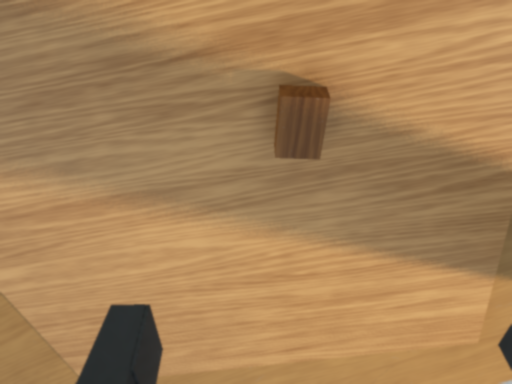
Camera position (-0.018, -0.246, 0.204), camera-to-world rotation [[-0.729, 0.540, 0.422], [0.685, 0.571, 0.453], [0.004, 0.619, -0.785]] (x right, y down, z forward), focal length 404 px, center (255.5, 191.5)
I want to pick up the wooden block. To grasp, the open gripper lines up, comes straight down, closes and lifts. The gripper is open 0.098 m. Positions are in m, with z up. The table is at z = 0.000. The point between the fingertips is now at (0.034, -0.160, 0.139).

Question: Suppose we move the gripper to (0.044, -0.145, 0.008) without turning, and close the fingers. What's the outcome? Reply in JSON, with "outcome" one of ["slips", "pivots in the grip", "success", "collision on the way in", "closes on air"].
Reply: {"outcome": "success"}
